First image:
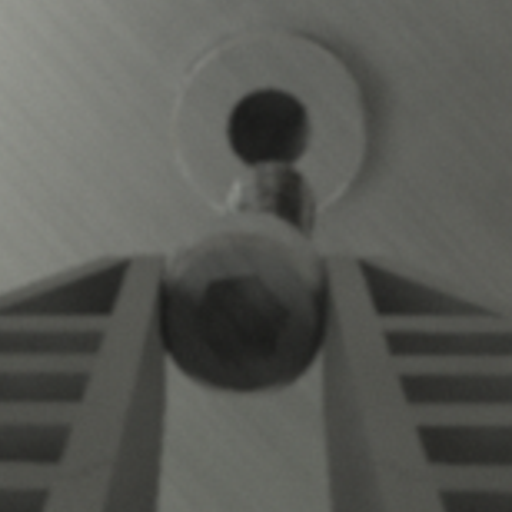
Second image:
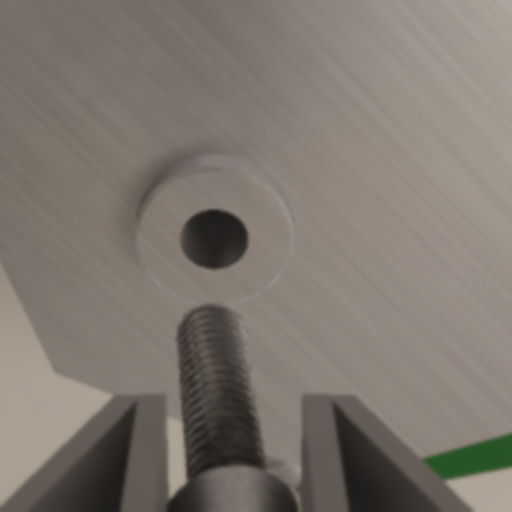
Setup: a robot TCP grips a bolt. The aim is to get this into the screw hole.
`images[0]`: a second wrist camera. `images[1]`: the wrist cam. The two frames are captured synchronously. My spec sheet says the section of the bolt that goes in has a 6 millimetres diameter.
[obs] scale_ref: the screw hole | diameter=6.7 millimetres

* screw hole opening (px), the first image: [269, 130]
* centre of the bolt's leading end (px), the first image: [273, 202]
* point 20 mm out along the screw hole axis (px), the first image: [274, 212]
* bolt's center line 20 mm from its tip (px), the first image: [247, 292]
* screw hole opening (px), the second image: [214, 239]
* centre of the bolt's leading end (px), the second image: [210, 329]
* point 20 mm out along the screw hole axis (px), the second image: [210, 370]
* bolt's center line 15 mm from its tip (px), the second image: [225, 465]
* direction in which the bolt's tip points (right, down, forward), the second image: [-0.09, -0.39, 0.92]
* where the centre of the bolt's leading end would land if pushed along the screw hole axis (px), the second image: [214, 232]
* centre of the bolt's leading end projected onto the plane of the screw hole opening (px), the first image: [269, 139]

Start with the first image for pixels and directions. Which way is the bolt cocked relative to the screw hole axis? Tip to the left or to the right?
right

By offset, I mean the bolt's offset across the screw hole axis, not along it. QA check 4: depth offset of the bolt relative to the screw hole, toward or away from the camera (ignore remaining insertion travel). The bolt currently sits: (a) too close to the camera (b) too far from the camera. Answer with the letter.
b

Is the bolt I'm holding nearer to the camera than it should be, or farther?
It's farther than it should be.

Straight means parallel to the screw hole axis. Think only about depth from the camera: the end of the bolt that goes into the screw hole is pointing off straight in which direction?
Away from the camera

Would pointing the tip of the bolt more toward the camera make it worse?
No
